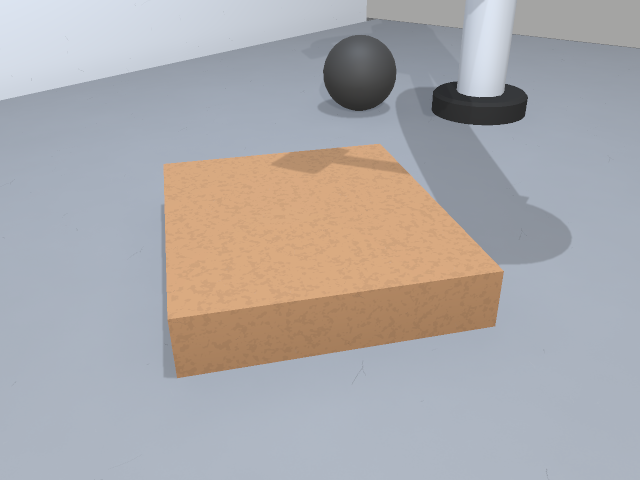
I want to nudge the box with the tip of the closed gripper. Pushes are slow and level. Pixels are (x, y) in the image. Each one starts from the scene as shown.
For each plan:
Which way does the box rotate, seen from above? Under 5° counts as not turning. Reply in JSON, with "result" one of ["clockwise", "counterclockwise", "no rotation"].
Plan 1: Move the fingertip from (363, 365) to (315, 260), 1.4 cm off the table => {"result": "no rotation"}
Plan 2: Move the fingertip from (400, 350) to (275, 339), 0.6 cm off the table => {"result": "clockwise"}
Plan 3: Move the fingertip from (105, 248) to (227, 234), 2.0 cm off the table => {"result": "no rotation"}
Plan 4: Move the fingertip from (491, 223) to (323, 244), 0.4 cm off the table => {"result": "no rotation"}
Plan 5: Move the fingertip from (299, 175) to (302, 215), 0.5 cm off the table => {"result": "no rotation"}
